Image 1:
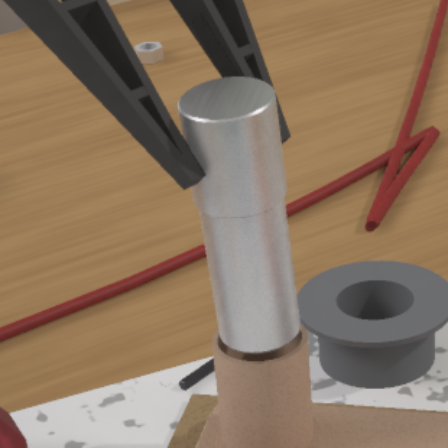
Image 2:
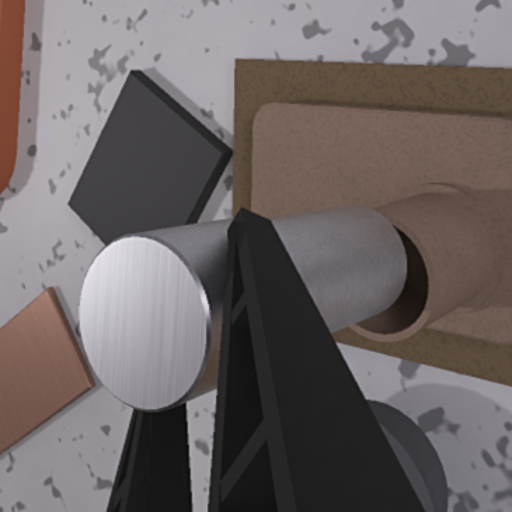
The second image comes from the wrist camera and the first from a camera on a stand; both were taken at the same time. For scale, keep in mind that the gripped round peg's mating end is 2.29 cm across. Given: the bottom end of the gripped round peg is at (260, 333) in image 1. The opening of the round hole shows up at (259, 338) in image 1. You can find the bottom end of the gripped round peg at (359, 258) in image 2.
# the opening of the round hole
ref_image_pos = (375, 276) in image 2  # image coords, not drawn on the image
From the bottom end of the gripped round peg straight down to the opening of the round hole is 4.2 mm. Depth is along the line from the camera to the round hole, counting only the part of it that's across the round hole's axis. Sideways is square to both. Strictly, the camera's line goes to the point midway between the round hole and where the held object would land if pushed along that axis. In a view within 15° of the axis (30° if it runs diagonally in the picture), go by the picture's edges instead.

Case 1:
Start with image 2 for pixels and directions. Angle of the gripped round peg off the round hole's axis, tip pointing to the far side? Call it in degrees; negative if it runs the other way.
4

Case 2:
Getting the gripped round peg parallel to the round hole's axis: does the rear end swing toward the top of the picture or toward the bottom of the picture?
down

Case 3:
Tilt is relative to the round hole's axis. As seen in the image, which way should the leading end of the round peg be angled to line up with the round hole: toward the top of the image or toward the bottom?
top

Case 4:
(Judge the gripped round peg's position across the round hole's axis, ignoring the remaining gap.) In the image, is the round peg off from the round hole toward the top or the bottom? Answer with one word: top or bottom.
top

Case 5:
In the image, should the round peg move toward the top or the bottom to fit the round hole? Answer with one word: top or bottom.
bottom
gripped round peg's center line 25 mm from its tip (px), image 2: (302, 275)
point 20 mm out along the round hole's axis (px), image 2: (329, 296)
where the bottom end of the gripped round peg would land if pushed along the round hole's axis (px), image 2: (369, 254)
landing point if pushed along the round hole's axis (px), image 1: (261, 346)

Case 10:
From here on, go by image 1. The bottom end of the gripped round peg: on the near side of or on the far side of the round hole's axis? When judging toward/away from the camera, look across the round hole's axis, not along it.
near side

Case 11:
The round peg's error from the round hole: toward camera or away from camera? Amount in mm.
Toward camera, 4.6 mm.
